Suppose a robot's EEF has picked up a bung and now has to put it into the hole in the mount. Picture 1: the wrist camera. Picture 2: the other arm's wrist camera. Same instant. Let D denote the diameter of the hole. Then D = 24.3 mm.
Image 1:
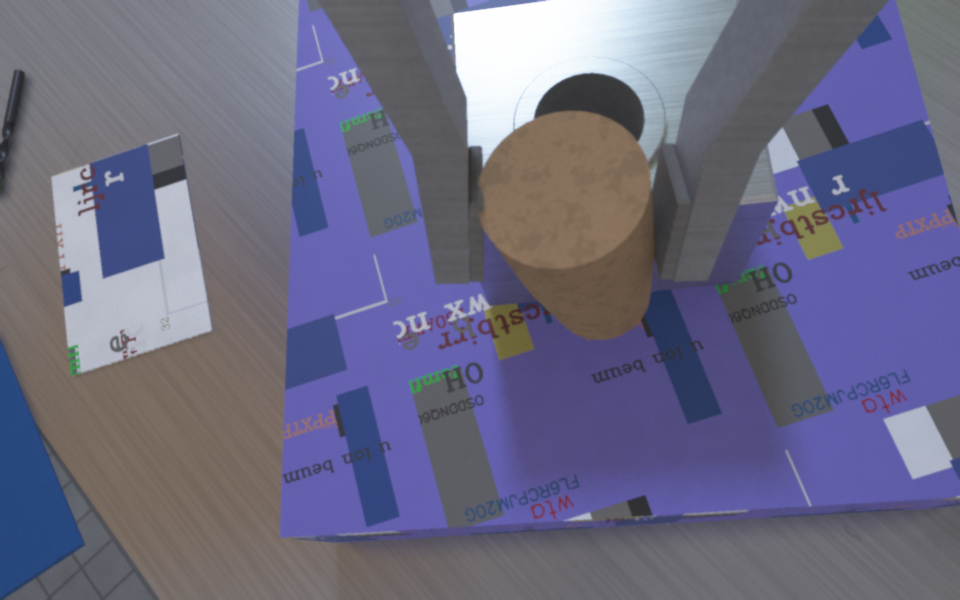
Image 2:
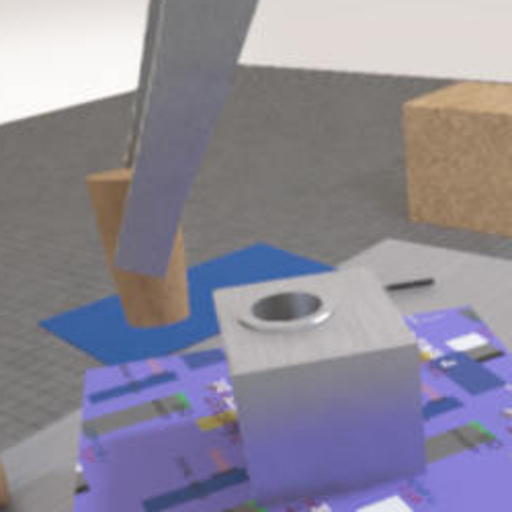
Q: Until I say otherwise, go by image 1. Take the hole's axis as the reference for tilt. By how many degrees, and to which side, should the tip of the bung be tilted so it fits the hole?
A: 8° to the left

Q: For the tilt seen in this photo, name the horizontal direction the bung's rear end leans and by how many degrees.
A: Left, 8°

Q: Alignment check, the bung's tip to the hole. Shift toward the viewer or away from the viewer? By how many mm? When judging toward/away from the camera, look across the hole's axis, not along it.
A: away, 41.2 mm

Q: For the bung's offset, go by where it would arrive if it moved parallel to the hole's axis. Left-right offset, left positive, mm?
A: -2.5 mm

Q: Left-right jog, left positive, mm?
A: 2.5 mm
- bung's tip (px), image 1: (600, 293)
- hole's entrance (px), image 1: (588, 119)
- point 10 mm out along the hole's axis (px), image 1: (588, 93)
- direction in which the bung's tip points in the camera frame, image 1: [0.27, 0.33, 0.91]
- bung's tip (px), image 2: (158, 317)
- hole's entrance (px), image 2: (286, 306)
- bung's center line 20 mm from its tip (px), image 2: (146, 256)
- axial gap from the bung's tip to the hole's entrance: 2.5 mm
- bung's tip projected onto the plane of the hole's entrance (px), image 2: (160, 324)
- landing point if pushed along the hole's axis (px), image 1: (600, 297)

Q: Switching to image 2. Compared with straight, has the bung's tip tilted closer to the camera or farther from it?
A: Closer to the camera.
